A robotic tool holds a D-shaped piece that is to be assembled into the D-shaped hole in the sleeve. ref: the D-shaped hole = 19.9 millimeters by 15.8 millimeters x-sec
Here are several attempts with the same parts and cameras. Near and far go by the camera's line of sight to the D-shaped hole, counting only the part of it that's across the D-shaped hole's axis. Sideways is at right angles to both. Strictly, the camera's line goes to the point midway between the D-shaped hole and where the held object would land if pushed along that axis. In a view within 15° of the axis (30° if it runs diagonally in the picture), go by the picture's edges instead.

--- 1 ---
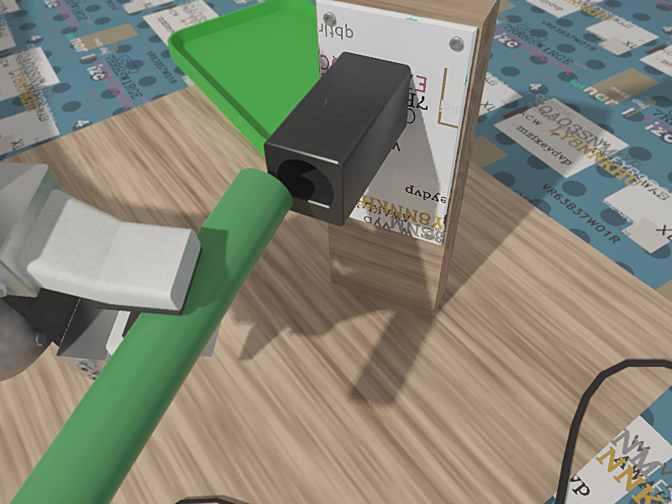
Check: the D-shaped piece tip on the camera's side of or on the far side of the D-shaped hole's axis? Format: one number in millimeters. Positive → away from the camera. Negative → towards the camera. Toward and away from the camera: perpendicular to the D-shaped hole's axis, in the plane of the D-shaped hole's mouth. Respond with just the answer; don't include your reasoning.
+6.0
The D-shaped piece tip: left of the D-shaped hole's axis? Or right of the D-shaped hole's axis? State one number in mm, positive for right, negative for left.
-8.9
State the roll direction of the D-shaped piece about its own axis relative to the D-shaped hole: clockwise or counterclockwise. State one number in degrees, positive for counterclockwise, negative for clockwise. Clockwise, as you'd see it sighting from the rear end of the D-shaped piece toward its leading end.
+13.0
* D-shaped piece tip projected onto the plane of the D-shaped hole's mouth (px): (274, 178)
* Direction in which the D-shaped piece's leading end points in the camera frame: [0.42, -0.78, 0.47]

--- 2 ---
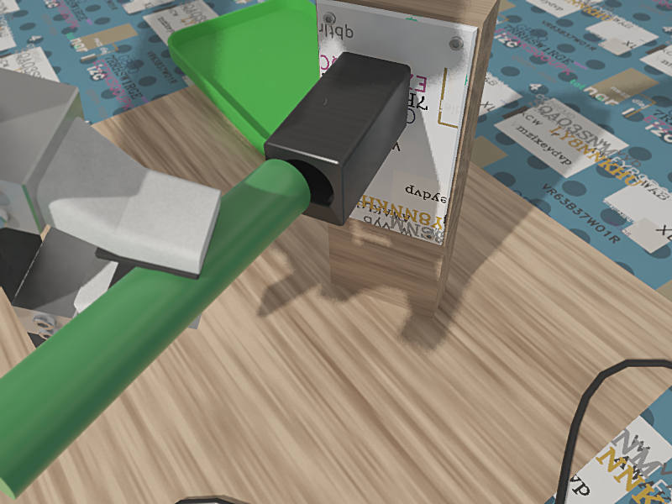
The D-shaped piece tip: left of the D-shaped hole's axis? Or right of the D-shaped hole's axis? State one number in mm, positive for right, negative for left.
-5.0
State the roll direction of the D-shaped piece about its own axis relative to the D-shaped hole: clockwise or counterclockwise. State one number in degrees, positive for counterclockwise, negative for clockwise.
-3.1
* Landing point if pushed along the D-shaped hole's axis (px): (288, 180)
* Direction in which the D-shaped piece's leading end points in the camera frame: [0.49, -0.57, 0.67]

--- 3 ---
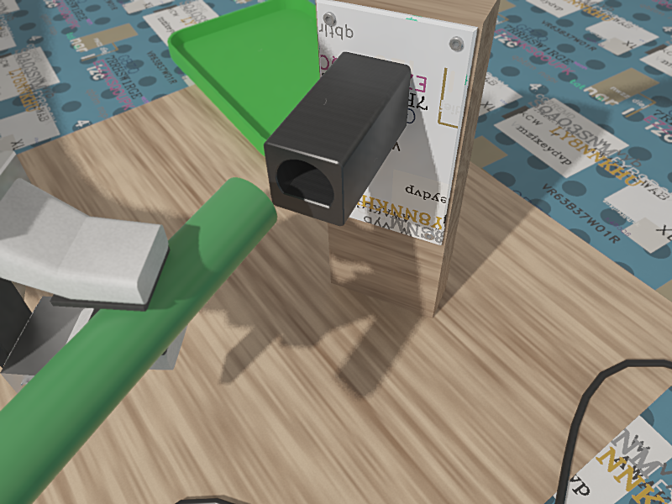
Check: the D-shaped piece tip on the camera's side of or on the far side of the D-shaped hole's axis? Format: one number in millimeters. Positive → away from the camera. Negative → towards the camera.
+5.8
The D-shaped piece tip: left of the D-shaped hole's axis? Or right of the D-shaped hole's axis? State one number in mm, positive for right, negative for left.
-9.9
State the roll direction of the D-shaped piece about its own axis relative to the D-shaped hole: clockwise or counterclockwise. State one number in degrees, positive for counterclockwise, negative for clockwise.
-15.0
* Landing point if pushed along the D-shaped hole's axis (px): (272, 176)
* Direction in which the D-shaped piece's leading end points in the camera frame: [0.53, -0.69, 0.50]

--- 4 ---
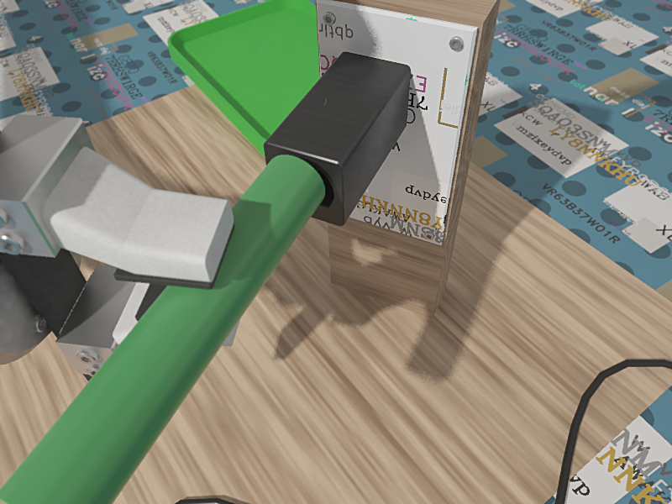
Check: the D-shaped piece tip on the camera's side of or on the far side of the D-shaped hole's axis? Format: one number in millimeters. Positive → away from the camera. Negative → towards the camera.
-5.0
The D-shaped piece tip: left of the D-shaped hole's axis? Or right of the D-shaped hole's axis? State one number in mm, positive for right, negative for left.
-2.9
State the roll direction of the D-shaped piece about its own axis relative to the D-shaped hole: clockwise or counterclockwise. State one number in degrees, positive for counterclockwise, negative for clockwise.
0.0
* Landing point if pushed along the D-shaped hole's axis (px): (303, 172)
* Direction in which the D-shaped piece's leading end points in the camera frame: [0.43, -0.69, 0.58]

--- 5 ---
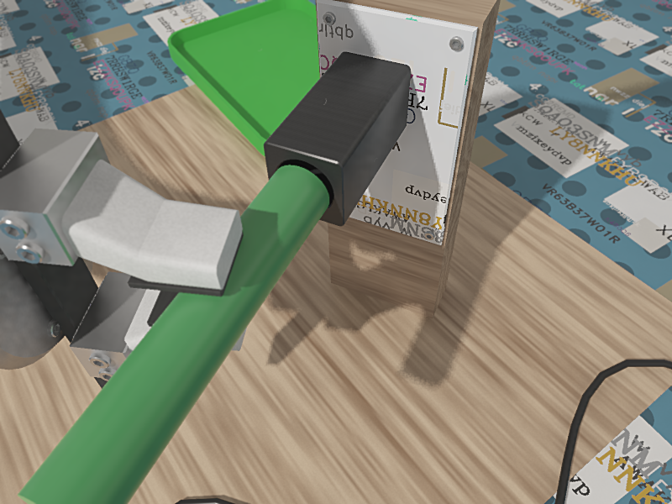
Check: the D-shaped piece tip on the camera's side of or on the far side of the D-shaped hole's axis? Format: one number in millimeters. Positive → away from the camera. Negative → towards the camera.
0.0
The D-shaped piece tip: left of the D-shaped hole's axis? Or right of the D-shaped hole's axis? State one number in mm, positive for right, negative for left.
0.0
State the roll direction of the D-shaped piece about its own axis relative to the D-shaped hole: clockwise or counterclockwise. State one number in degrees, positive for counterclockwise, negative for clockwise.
0.0
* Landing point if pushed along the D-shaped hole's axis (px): (304, 186)
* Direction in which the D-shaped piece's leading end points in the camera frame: [0.43, -0.69, 0.58]
